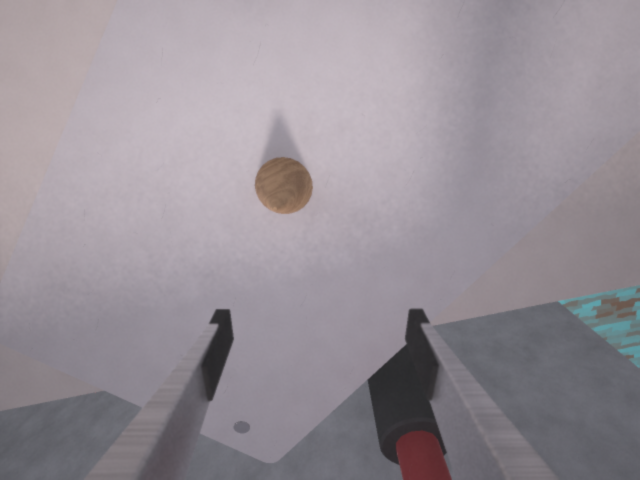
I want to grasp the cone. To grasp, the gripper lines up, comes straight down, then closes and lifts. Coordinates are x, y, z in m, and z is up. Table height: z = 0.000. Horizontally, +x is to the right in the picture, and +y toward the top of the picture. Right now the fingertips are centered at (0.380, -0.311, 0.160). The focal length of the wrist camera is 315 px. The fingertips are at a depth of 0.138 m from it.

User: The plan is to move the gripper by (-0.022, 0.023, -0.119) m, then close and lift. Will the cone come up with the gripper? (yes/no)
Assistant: yes
